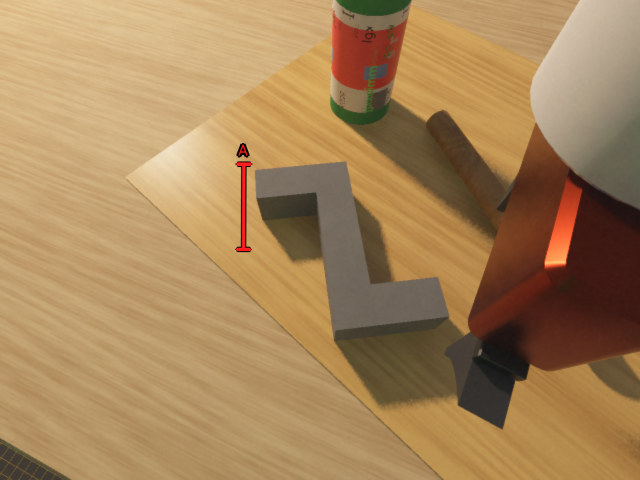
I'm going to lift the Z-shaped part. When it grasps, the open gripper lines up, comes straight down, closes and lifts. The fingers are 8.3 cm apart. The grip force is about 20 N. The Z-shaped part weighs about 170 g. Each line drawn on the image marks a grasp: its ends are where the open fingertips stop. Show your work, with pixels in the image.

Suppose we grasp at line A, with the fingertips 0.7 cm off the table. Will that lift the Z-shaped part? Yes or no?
Open fingertips: [243, 164] and [243, 249]
Way in: clear.
Between the pads: nothing. They close 0.8 cm to the side of it.
Answer: No
